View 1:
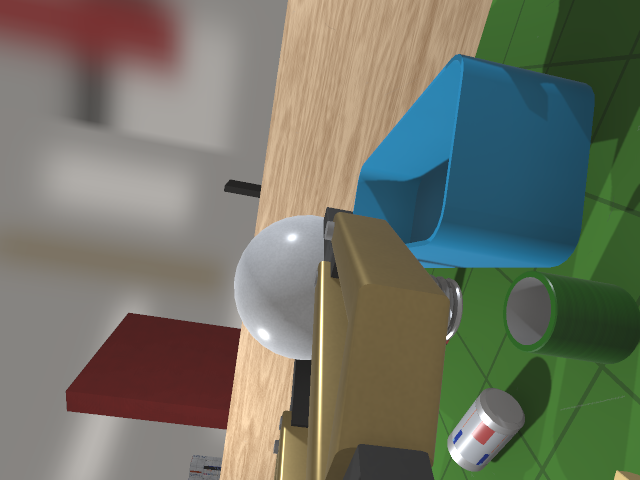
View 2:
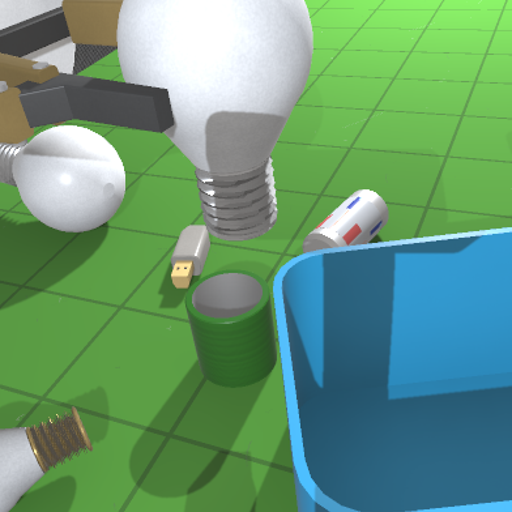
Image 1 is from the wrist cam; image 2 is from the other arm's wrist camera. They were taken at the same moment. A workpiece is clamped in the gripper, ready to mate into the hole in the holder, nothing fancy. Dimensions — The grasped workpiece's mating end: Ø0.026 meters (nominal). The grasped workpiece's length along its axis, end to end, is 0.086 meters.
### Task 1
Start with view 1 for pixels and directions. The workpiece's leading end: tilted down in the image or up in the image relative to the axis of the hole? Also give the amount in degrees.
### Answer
Down, 1 deg
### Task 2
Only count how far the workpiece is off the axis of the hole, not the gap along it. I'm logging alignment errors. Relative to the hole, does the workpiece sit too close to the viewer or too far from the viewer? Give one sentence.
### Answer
It sits too far from the viewer.
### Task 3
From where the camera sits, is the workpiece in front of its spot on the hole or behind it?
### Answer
behind
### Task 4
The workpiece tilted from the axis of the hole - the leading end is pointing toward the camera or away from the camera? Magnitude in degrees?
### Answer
0 deg
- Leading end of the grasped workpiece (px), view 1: x=448, y=309
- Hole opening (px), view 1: x=526, y=310
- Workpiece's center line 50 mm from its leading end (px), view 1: x=328, y=289
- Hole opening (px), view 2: x=227, y=294
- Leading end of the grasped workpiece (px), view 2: x=241, y=221
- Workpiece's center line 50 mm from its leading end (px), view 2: x=220, y=77
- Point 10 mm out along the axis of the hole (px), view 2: x=223, y=273
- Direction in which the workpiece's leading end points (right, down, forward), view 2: [0.10, 0.75, 0.65]
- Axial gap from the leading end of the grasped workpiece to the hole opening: 28 mm
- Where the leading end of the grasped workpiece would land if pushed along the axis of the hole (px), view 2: x=250, y=284
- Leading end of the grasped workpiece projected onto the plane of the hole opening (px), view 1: x=511, y=319
